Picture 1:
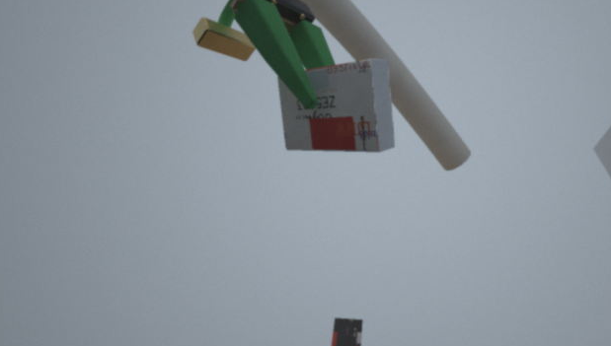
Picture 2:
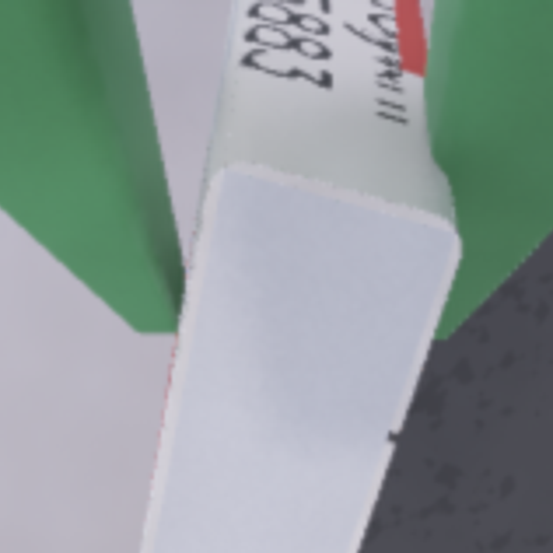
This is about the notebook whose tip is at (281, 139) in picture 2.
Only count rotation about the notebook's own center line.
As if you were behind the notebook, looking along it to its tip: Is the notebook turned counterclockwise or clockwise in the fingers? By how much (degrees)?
14 degrees clockwise
